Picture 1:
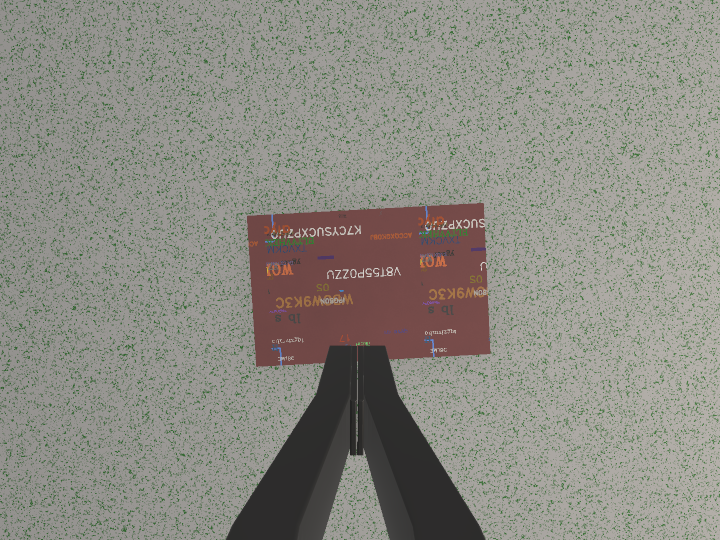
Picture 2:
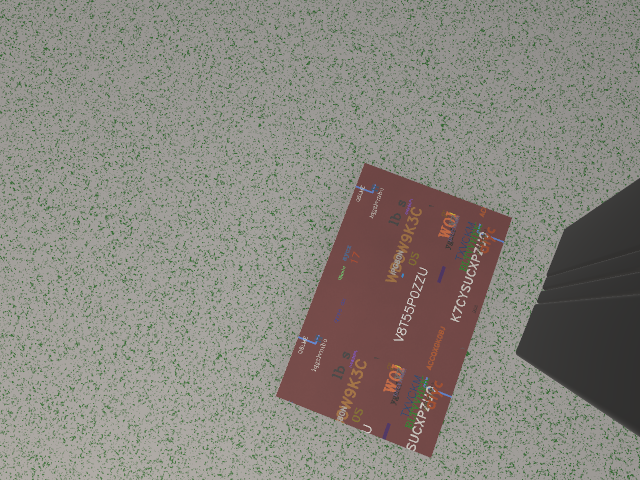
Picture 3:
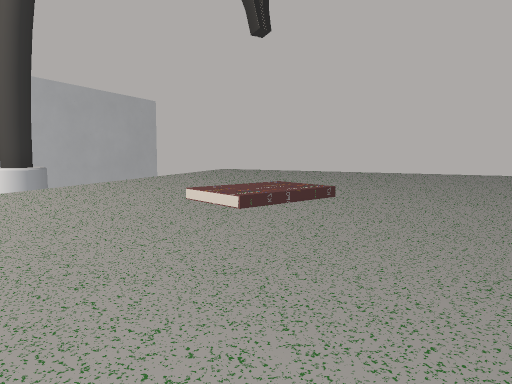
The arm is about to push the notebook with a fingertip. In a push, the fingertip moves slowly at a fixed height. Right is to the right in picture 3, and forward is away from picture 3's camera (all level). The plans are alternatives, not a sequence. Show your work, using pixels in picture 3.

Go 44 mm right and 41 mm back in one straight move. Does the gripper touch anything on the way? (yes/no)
Path of the gripper's tip: [261, 33] to [306, 21]
Height above the table: 180 mm to 180 mm
Nothing is in the way.
Answer: no

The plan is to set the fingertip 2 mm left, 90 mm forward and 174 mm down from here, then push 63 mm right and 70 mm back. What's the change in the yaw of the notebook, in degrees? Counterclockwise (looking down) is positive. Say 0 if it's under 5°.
Center of mass: [263, 192]
Path: [257, 184] to [310, 190]
Looking along the push, its line passes 66 mm left of the center of mass.
Pushing on the left turns it clockwise.
Answer: -33
